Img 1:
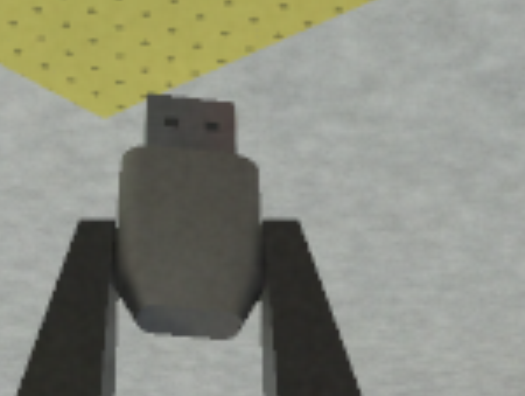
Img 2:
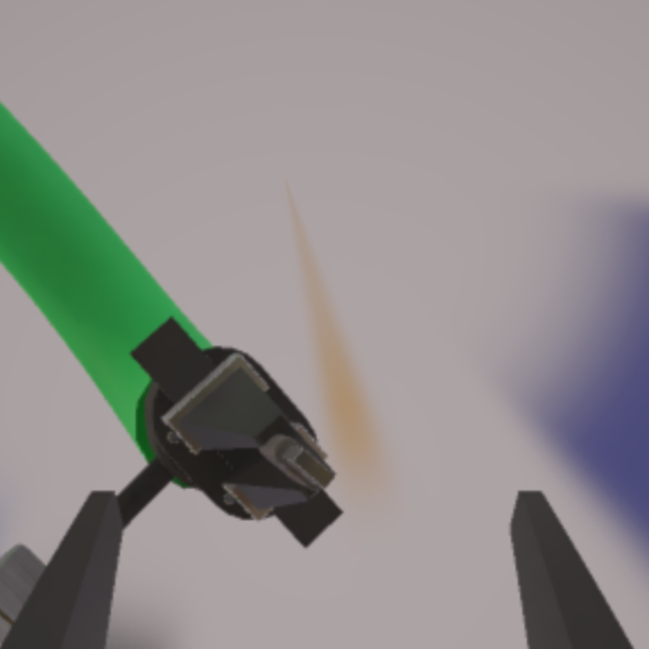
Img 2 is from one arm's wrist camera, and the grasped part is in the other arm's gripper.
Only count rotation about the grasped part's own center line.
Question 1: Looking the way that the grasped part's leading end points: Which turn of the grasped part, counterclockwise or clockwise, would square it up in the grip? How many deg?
8.4° counterclockwise
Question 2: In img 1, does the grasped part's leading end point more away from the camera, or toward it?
away
